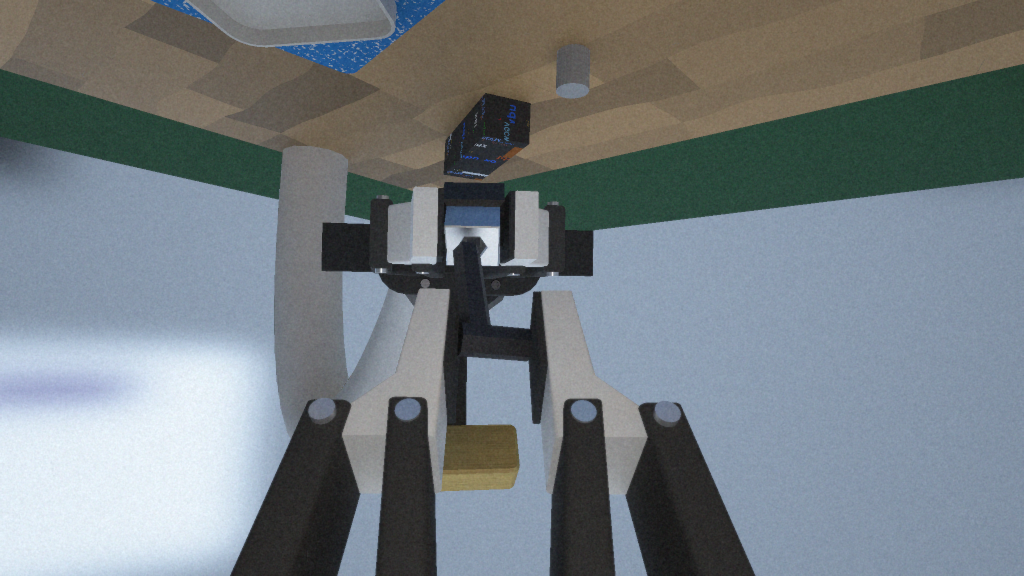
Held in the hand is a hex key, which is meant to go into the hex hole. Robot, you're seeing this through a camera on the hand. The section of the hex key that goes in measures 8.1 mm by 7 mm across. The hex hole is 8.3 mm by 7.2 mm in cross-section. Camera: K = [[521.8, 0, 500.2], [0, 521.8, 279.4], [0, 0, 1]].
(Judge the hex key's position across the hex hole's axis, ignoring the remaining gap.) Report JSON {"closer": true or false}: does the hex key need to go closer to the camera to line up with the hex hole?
{"closer": false}
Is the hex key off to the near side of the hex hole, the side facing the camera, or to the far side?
near
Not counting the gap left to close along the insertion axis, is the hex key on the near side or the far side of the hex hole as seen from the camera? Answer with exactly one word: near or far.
near
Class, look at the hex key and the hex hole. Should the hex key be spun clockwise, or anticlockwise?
anticlockwise
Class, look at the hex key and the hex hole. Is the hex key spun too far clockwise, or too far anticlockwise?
clockwise
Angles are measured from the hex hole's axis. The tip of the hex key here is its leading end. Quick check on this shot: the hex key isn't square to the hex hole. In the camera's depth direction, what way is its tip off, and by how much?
Away from the camera, 3°
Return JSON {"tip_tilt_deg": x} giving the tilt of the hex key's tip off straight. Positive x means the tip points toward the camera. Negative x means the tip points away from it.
{"tip_tilt_deg": -3}
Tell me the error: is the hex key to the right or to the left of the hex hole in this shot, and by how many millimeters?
To the left, 2 millimeters
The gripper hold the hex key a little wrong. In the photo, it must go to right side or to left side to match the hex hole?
Right side
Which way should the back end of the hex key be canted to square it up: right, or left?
It should be canted left.
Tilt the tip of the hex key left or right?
Right
